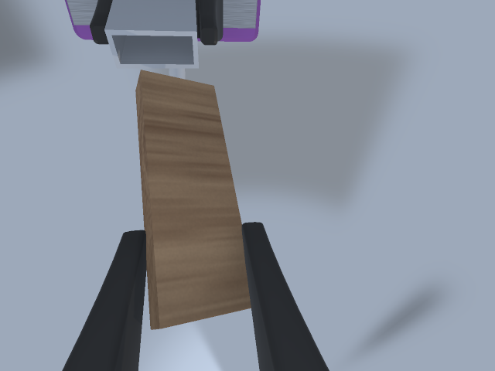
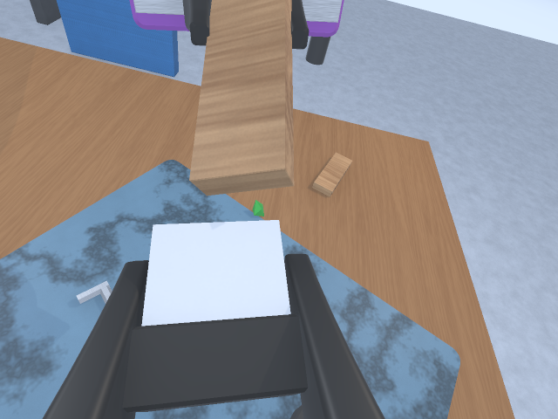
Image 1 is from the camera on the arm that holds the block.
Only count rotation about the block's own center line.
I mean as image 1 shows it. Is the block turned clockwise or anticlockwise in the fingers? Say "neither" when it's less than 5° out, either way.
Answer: Clockwise
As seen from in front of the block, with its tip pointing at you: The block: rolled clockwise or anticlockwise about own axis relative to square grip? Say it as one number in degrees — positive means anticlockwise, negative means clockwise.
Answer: 22
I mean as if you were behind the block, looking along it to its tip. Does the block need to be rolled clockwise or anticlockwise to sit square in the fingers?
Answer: Anticlockwise
